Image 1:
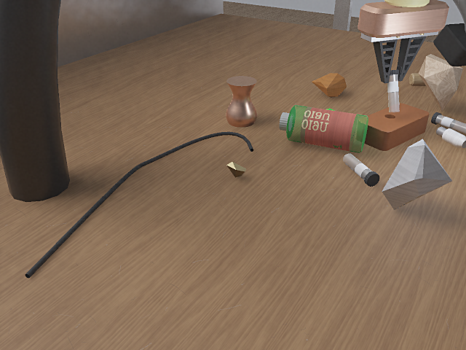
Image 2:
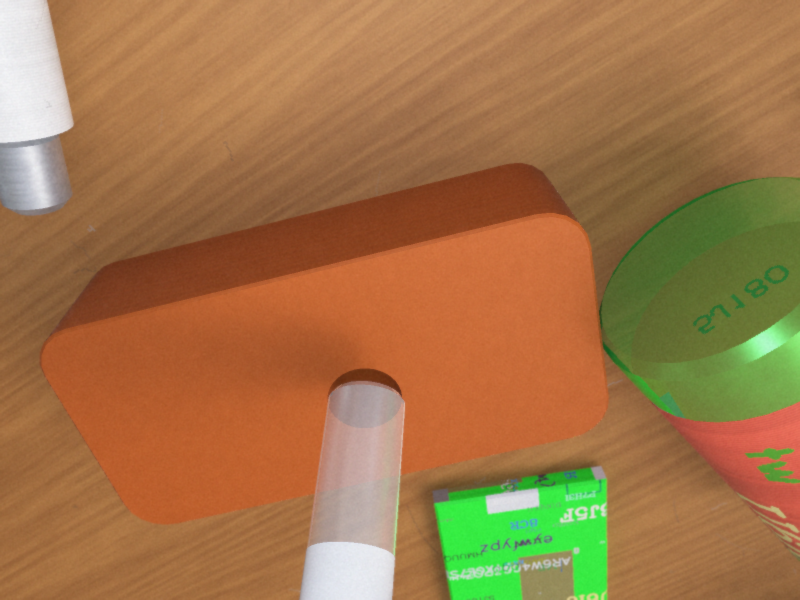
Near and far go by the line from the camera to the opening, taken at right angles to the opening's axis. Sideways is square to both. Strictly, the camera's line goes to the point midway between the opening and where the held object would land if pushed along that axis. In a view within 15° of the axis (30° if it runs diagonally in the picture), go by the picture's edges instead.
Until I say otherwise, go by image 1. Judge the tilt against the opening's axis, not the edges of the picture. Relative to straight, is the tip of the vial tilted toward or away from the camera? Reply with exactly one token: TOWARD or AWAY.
TOWARD

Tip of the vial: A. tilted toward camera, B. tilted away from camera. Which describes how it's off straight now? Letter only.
A

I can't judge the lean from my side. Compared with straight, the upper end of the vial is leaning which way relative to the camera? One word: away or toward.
away

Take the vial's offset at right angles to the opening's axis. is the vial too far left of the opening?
no

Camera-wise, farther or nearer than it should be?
Nearer

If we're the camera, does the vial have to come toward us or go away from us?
away from us

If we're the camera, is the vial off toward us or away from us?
toward us

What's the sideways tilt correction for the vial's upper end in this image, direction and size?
Right, 13°

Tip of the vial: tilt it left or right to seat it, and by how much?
Left by 13°
